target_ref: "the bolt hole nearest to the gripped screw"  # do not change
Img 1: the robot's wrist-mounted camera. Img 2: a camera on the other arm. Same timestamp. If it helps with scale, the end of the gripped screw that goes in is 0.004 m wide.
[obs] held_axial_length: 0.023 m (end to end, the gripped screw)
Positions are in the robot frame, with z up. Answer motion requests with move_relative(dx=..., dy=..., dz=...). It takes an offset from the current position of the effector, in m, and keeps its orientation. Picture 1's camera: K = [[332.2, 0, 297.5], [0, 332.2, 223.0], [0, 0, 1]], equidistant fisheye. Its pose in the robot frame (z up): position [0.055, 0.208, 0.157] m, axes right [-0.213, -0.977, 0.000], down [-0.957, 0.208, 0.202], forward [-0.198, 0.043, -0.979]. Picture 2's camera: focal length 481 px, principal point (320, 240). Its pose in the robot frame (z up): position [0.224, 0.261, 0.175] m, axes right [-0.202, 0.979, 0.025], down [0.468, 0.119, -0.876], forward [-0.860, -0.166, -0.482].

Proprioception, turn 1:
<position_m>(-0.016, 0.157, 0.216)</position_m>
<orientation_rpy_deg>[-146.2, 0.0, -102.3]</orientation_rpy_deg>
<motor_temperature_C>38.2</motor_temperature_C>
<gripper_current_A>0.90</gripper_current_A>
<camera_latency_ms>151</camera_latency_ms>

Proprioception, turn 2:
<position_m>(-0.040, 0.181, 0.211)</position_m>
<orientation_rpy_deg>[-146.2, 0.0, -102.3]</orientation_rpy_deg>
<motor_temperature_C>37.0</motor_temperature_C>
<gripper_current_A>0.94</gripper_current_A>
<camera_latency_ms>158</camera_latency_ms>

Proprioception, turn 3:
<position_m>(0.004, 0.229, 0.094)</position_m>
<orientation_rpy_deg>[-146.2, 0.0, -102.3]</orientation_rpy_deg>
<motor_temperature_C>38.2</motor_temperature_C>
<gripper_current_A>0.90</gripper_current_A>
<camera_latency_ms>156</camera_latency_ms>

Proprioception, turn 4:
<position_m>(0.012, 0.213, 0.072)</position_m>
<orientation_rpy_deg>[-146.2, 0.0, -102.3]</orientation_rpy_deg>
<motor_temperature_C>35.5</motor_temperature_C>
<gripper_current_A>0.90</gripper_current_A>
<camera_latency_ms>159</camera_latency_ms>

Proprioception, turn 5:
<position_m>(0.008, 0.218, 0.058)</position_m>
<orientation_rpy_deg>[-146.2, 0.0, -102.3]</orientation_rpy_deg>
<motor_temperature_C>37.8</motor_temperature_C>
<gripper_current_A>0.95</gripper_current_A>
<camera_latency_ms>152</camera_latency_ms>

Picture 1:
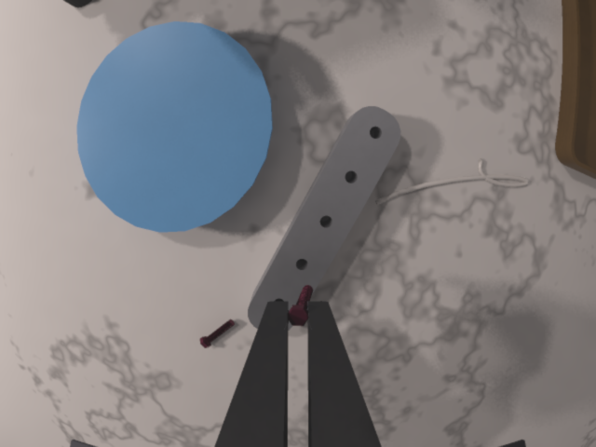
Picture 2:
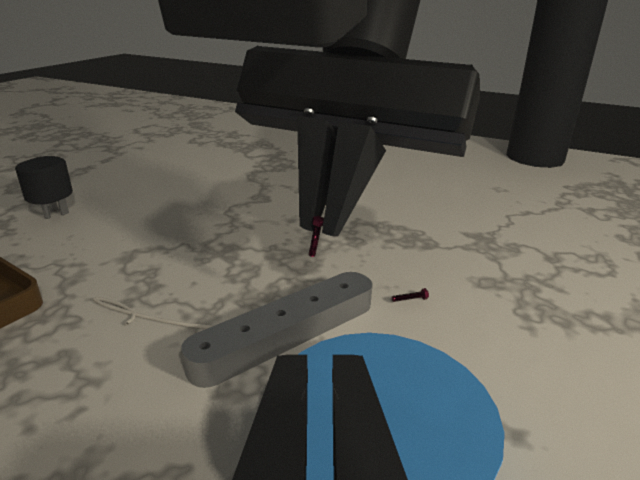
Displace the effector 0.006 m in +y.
move_relative(dx=0.000, dy=0.006, dz=0.000)
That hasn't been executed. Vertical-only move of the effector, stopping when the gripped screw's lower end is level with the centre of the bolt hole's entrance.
move_relative(dx=0.000, dy=0.000, dz=-0.028)
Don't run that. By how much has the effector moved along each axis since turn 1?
(0.024, 0.061, -0.158)
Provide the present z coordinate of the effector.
0.058
